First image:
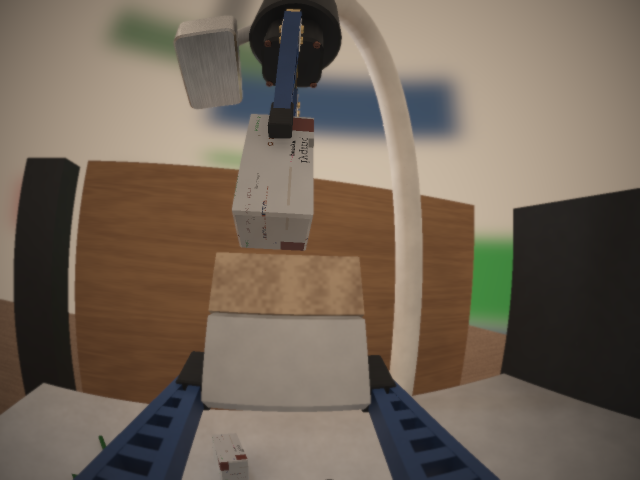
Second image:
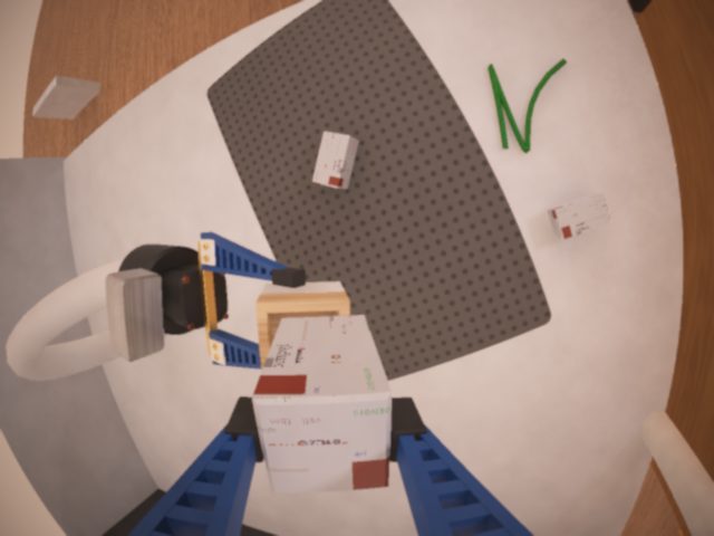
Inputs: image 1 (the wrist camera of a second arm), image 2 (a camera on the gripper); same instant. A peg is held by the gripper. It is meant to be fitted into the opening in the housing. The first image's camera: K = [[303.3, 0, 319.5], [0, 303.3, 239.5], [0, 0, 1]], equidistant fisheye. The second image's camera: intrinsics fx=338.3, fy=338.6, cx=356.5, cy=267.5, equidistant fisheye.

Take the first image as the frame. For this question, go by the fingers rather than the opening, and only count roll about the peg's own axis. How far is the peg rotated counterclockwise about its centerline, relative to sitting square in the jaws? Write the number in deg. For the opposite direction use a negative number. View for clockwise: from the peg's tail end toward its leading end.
3.1
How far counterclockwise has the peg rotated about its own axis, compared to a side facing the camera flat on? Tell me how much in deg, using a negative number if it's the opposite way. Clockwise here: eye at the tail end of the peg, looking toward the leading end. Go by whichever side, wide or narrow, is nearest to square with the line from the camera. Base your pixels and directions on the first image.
-2.4
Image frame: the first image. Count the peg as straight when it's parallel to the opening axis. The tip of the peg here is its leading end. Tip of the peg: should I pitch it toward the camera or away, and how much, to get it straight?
Toward, 3.9°
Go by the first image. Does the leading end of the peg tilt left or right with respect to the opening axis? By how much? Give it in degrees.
left, 0.5°
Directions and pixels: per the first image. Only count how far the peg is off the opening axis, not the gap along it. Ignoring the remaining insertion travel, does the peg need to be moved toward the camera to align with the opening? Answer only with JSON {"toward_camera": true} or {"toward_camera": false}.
{"toward_camera": true}
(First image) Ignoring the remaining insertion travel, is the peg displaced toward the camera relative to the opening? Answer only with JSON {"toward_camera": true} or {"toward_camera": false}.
{"toward_camera": false}
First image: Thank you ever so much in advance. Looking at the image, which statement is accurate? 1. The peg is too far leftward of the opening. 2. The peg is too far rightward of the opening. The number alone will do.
1
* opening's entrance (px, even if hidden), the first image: (287, 283)
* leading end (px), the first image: (272, 234)
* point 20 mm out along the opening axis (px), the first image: (288, 234)
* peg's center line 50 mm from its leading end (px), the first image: (280, 147)
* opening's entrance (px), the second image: (304, 345)
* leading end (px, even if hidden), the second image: (325, 353)
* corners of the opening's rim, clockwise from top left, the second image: (267, 313), (338, 311), (339, 374), (272, 377)
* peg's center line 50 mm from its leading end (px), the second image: (325, 431)
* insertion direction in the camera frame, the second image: [-0.16, -0.16, 0.97]
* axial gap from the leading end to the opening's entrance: 0.025 m
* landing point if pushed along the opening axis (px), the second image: (321, 331)
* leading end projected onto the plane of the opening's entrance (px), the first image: (269, 290)
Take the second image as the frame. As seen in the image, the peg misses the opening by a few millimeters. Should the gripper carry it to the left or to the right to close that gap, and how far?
To the left, 8 mm
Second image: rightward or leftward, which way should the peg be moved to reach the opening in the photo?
leftward
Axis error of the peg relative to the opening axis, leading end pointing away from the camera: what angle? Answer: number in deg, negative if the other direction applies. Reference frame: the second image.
-0.5
